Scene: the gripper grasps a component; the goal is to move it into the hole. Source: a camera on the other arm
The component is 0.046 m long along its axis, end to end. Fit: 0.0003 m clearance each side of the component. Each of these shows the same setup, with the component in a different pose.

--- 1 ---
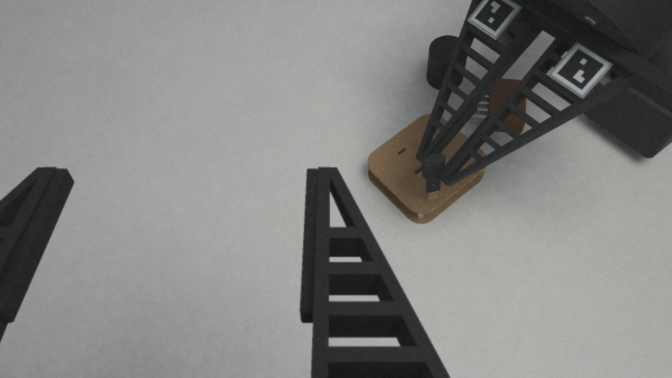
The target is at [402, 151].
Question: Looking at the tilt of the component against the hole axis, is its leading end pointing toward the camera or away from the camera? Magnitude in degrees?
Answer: Away, 8°
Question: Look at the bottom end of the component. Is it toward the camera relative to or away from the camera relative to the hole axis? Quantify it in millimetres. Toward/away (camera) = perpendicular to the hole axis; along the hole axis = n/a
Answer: Toward, 29.1 mm
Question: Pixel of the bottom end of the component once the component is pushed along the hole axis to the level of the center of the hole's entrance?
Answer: [432, 200]

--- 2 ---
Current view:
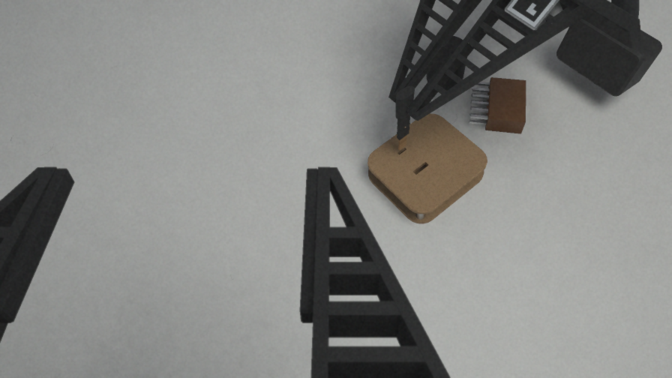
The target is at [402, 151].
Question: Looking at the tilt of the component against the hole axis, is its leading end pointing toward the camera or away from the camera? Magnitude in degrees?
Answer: 0°
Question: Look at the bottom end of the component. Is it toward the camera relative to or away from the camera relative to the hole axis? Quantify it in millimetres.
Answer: 0.0 mm
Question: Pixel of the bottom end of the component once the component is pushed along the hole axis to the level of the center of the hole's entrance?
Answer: [402, 151]

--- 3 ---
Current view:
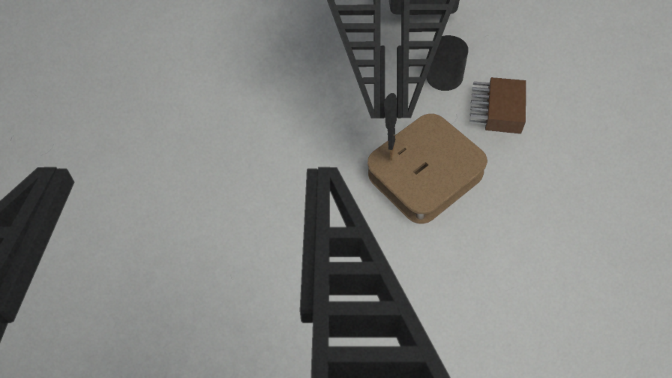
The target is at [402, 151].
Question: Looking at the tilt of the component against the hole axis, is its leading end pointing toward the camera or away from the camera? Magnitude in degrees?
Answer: Toward, 2°
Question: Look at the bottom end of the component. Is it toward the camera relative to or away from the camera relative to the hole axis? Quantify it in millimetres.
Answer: Toward, 5.0 mm
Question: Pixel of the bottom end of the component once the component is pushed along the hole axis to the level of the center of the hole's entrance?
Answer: [392, 158]

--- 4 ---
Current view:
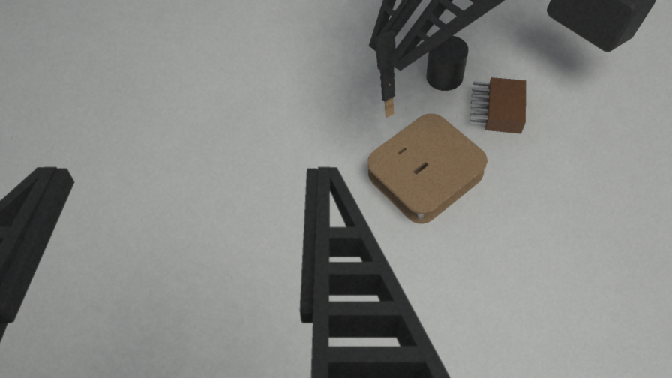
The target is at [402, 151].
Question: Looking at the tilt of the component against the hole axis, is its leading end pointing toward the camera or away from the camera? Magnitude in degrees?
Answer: Toward, 14°
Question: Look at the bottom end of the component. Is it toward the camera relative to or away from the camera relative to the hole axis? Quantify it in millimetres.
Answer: Away, 4.4 mm
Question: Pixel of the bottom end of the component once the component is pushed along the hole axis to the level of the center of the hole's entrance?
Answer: [389, 144]

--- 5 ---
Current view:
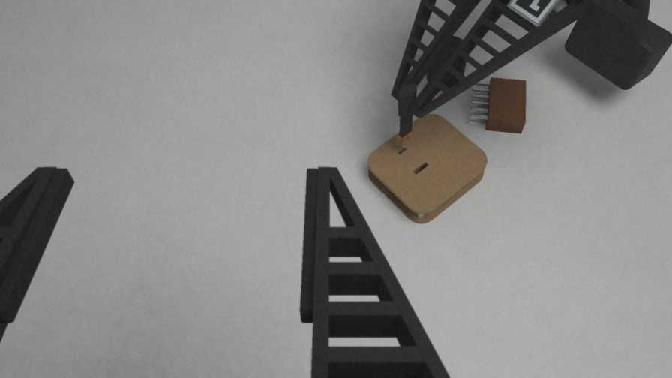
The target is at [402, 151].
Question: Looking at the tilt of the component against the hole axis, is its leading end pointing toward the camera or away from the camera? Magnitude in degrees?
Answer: 0°
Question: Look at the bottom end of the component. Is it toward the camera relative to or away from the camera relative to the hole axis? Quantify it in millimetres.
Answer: Toward, 0.1 mm
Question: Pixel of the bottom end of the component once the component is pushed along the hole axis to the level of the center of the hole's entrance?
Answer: [404, 151]

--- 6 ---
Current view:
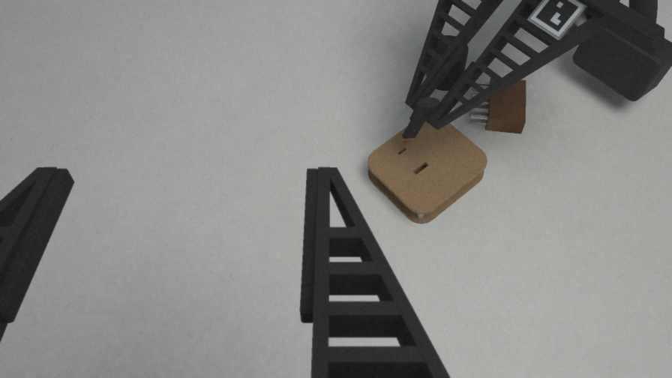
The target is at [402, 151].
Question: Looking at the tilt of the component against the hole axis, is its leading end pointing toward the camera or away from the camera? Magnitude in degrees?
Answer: Away, 6°
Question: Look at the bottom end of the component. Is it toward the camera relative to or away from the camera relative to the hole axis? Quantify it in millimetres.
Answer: Away, 1.6 mm
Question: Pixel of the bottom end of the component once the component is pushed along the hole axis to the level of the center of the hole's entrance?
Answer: [402, 148]

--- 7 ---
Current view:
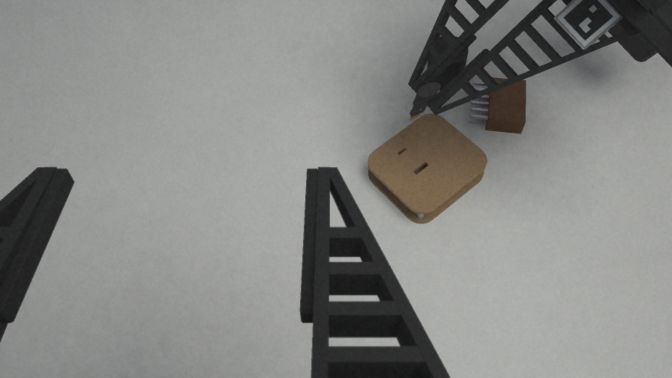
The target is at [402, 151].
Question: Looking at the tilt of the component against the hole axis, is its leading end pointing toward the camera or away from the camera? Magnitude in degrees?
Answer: Away, 21°
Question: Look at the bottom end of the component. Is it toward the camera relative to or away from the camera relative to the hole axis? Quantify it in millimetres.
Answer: Away, 5.4 mm
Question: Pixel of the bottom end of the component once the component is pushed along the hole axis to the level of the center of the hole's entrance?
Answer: [411, 143]

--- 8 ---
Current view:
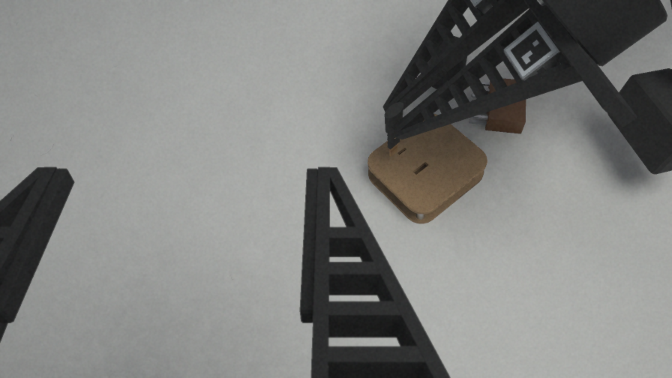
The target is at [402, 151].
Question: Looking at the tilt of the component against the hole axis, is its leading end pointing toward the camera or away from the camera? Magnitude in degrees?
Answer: Away, 7°
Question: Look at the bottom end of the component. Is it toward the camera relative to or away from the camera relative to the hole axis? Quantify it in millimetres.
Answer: Toward, 4.8 mm
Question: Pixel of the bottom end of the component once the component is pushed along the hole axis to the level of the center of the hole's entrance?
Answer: [393, 158]
